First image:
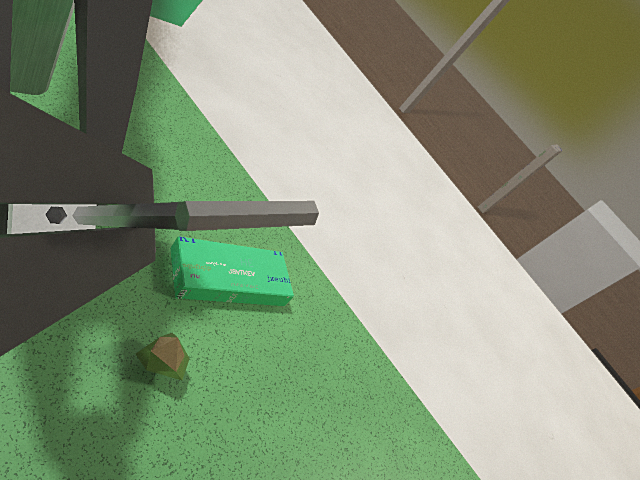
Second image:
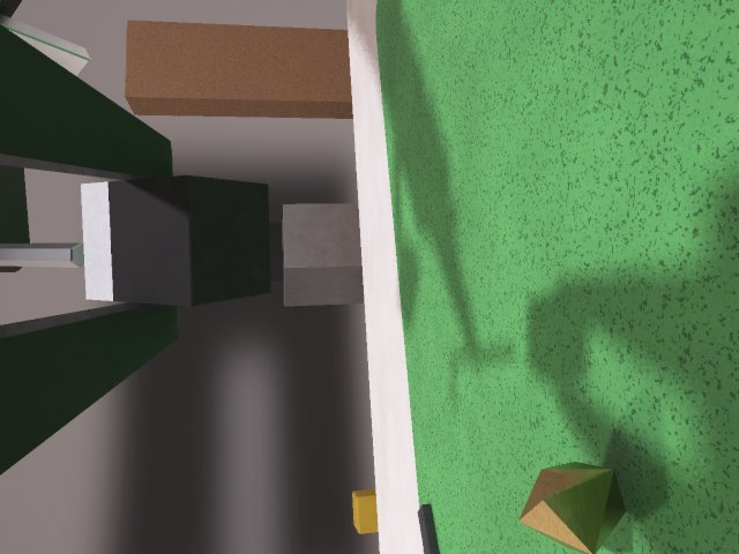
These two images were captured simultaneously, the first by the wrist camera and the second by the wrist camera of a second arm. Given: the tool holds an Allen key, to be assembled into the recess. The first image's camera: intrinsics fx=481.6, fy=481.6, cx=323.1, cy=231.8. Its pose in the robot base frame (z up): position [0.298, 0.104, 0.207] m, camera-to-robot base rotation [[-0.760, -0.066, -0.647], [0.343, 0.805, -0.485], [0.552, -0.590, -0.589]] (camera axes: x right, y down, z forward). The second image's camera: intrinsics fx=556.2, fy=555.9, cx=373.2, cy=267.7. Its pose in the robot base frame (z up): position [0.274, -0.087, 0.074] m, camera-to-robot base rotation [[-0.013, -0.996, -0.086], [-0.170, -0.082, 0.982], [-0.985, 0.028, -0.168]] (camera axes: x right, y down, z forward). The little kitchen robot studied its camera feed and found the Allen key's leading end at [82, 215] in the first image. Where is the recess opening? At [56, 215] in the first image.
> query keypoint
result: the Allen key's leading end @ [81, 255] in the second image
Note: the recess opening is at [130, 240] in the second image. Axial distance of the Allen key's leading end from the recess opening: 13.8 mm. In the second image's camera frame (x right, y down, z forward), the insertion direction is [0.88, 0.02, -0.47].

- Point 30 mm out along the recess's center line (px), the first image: [90, 215]
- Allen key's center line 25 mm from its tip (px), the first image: [118, 215]
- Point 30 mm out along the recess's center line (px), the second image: [30, 241]
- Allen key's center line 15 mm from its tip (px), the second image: [34, 254]
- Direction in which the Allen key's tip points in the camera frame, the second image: [0.88, 0.02, -0.47]
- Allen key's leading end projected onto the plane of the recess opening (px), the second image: [130, 255]
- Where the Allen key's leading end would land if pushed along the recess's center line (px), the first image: [68, 215]

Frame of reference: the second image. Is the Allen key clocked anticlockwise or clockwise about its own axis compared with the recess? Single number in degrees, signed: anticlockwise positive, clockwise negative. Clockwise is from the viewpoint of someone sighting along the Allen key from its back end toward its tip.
5

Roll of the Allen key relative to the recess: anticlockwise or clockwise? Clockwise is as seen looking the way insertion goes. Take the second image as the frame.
Anticlockwise

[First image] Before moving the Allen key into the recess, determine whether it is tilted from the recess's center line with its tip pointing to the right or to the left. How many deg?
0°
